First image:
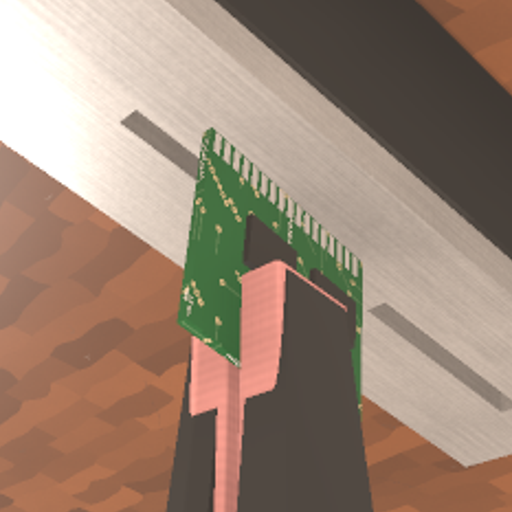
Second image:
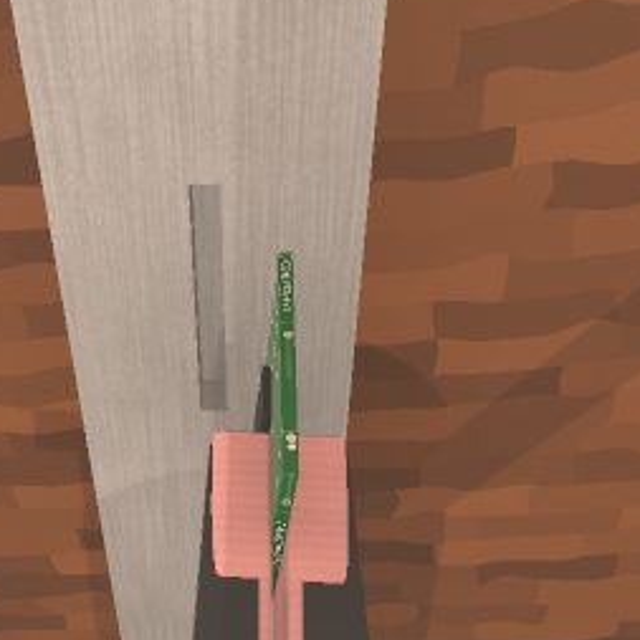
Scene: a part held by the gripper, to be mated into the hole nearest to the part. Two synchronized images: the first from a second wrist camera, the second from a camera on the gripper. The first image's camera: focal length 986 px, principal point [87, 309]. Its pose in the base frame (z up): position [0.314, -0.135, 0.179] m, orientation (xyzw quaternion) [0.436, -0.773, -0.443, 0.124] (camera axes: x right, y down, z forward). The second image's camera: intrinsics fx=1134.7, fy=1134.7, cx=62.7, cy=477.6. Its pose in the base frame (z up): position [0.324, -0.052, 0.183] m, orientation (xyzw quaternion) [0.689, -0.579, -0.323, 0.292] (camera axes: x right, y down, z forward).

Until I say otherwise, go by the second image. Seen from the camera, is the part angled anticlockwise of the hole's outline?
No
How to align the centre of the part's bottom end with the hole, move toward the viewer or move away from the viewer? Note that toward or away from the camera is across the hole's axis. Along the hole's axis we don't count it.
toward
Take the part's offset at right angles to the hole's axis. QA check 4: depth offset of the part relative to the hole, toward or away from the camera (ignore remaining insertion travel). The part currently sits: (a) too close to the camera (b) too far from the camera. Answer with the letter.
b
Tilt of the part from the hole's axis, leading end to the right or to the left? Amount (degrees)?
0°
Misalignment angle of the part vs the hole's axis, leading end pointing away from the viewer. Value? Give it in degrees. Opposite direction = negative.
-2
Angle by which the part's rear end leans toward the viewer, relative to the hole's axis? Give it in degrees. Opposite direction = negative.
-2
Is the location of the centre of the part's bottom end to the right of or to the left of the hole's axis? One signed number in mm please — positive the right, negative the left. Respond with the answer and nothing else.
7.5
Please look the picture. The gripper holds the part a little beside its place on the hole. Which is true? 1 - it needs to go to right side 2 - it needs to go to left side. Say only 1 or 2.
2
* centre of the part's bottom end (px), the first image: [287, 200]
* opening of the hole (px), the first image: [222, 188]
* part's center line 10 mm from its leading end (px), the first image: [284, 254]
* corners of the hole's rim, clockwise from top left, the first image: [119, 122], [136, 109], [316, 248], [298, 258]
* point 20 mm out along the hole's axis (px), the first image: [205, 294]
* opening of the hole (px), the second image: [209, 308]
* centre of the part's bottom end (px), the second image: [269, 356]
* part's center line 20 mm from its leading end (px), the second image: [270, 483]
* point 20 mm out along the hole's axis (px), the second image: [204, 429]
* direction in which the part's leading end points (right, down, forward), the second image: [0.10, -0.80, 0.59]
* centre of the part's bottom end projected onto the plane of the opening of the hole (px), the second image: [269, 344]
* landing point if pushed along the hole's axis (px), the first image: [288, 189]
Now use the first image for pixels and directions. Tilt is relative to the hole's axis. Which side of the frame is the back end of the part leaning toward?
Right
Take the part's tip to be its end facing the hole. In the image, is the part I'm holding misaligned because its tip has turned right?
No
